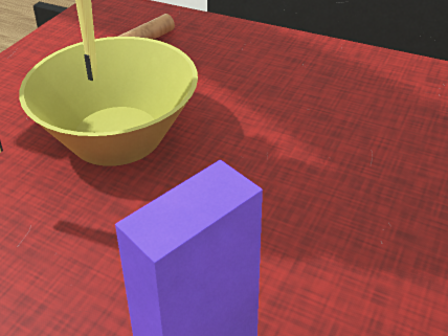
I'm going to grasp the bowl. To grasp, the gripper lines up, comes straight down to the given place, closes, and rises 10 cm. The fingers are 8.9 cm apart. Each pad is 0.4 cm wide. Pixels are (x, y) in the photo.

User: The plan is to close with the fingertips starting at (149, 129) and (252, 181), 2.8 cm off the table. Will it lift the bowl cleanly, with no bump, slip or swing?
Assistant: No
